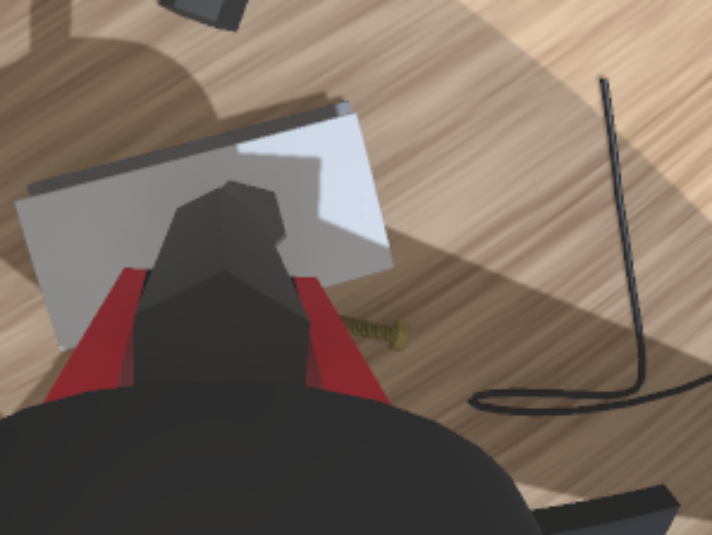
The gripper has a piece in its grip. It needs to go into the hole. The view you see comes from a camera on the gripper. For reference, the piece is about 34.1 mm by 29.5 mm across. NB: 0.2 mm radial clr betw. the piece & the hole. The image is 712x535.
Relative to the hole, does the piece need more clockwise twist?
No.
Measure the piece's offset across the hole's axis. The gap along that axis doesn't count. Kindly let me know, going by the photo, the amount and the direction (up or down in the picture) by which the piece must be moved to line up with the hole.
Up, 1.5 mm
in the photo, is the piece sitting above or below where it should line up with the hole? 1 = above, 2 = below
2
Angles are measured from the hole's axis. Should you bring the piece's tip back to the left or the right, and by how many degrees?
The right, 2°
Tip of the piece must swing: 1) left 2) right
2
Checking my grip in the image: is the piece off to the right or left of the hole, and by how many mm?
Left, 8.5 mm
